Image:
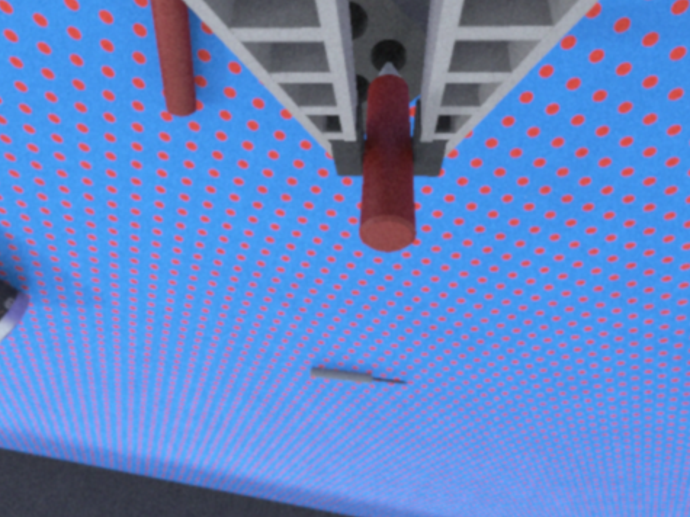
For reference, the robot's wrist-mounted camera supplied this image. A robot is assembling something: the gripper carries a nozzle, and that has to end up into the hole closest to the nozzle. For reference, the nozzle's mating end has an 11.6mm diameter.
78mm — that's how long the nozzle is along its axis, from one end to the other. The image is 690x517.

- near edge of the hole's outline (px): x=388, y=38
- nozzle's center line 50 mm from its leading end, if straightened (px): x=388, y=157

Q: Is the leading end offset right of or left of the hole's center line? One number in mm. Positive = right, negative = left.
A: 0.1

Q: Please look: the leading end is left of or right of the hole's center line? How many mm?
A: right, 0.1 mm
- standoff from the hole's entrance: 0.2 mm
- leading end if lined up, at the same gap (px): x=388, y=56
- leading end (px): x=388, y=65
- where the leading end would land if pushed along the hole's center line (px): x=388, y=65
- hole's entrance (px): x=388, y=56
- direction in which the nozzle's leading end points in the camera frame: [0.03, -0.72, 0.70]
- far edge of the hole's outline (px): x=388, y=73
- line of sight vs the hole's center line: 28°
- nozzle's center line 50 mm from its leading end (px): x=388, y=157
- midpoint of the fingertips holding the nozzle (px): x=388, y=161

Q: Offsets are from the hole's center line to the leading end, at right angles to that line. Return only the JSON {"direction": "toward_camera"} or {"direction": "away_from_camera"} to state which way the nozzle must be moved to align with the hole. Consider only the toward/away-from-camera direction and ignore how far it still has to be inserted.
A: {"direction": "toward_camera"}

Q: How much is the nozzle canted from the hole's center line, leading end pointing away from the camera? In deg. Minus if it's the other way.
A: 0

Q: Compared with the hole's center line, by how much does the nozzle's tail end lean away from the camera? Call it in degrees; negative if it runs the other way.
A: 0
